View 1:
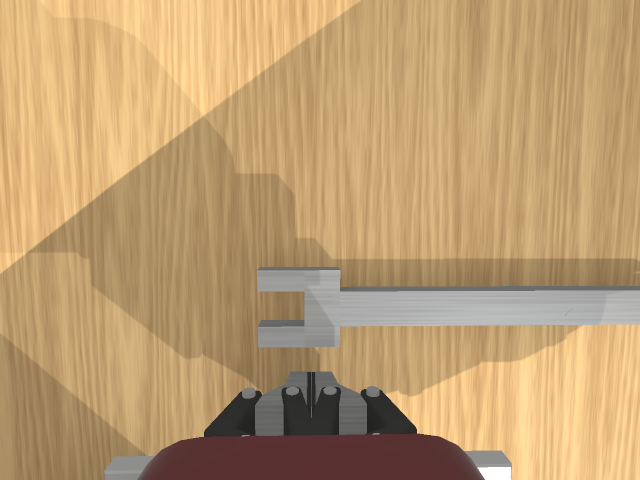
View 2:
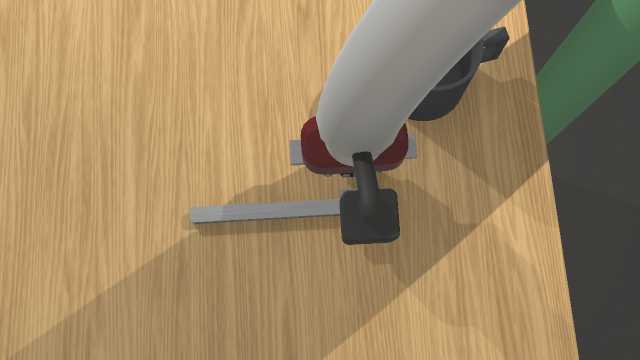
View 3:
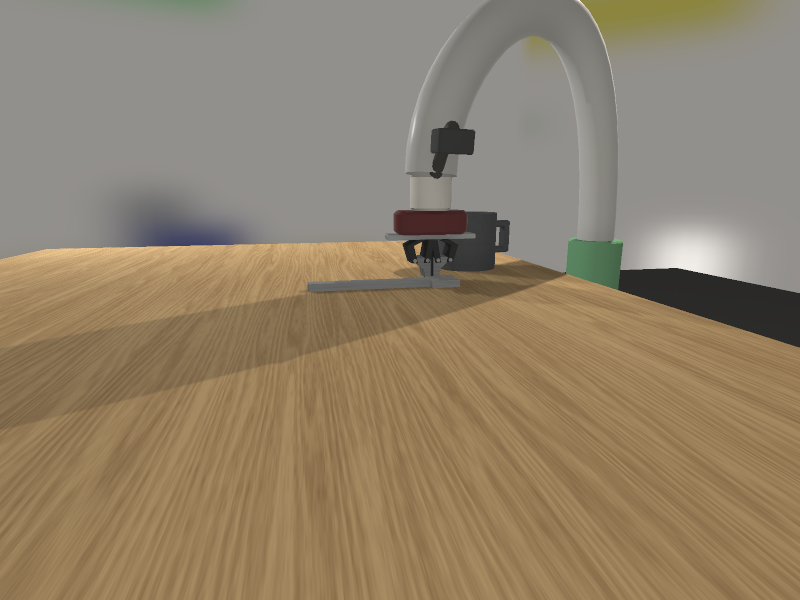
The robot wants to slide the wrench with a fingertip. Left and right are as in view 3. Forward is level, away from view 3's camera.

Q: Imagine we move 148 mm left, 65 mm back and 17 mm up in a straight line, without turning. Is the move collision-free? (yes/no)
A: yes
